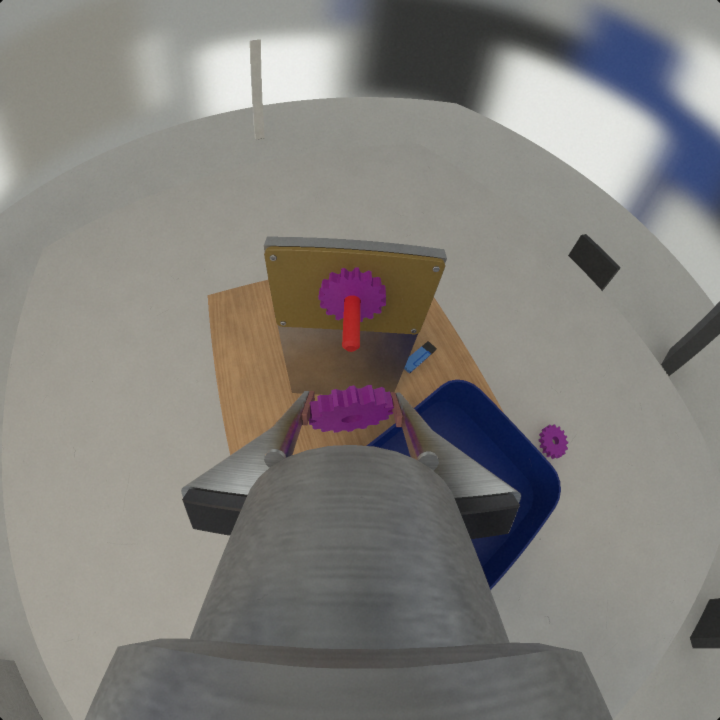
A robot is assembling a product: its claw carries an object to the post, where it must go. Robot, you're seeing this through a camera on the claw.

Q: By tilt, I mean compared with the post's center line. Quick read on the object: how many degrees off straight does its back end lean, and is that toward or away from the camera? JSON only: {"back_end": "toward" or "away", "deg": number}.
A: {"back_end": "away", "deg": 2}
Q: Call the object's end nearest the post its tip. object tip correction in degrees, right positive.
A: 10
